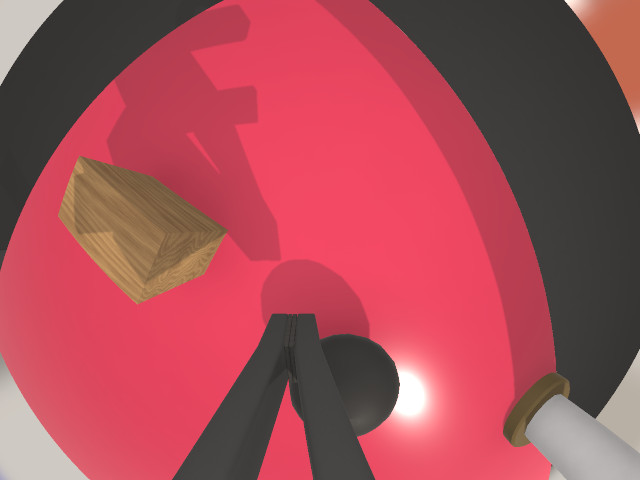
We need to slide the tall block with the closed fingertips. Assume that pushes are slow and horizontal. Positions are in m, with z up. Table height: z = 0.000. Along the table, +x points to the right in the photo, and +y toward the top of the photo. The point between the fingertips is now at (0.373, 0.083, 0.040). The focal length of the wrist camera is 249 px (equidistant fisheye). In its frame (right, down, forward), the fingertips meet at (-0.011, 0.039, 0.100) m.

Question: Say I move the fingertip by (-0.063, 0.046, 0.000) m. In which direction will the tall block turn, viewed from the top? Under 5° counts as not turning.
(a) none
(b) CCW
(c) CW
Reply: b

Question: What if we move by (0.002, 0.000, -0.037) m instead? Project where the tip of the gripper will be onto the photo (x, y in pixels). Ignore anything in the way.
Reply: (302, 305)

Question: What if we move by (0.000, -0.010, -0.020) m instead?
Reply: (298, 334)
